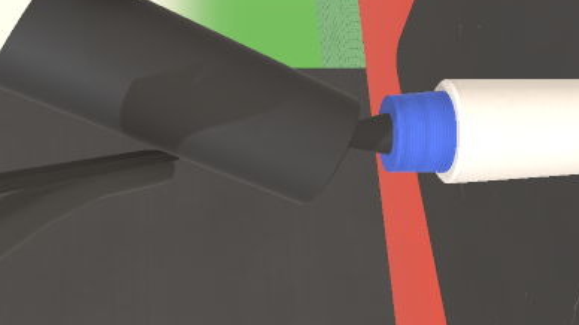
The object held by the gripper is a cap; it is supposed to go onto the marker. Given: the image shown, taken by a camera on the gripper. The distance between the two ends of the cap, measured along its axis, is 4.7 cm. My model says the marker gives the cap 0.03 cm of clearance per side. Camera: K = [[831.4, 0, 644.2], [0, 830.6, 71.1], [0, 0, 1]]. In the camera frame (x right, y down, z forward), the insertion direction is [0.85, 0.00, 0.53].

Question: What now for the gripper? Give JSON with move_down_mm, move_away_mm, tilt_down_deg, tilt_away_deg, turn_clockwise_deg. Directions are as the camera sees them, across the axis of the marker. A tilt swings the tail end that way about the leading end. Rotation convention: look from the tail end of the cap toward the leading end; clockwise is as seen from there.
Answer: {"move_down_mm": -2.6, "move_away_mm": 6.4, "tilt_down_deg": 26, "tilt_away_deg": 4, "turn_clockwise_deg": 0}
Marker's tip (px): (348, 135)
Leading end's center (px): (330, 150)
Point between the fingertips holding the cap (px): (163, 71)
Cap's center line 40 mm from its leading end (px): (75, 41)
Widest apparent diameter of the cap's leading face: 120 px
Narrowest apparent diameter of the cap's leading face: 30 px
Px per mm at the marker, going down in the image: 5.6
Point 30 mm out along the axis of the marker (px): (154, 142)
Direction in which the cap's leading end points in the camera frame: [0.74, 0.45, 0.50]
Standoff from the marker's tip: 4 mm
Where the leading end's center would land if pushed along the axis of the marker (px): (357, 149)
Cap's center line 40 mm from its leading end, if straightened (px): (40, 164)
